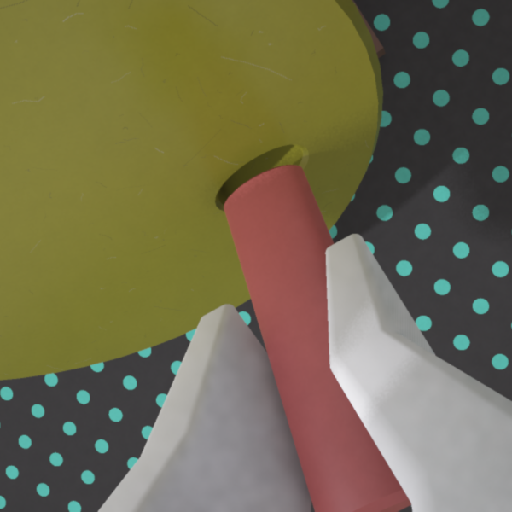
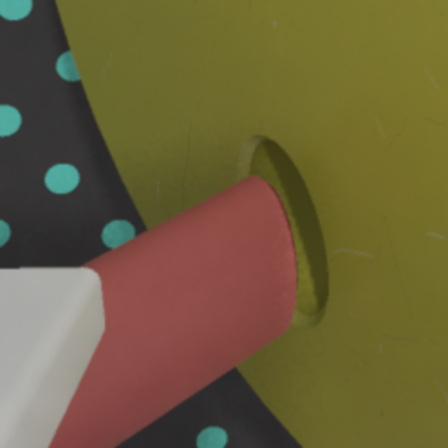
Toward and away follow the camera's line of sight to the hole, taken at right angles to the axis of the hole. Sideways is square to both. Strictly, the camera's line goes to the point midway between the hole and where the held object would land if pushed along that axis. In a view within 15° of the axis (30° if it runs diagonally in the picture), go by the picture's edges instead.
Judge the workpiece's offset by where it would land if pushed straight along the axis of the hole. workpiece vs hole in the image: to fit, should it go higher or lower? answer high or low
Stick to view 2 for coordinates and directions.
high
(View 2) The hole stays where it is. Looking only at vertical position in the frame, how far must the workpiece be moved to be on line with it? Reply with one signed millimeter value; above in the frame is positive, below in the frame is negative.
+1 mm
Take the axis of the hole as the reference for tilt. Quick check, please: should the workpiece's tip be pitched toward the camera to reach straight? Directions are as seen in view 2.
Yes
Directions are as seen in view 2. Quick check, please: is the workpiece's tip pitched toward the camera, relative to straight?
No
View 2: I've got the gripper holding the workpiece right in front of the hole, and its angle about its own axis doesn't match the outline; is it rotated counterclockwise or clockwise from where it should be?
It's rotated 4° clockwise from where it should be.
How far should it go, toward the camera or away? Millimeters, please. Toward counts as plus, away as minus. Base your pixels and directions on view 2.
-1 mm
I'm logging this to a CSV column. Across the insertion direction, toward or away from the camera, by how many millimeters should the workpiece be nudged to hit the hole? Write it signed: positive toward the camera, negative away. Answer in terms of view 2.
-1
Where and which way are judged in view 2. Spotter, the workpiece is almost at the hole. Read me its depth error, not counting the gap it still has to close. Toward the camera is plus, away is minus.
+1 mm
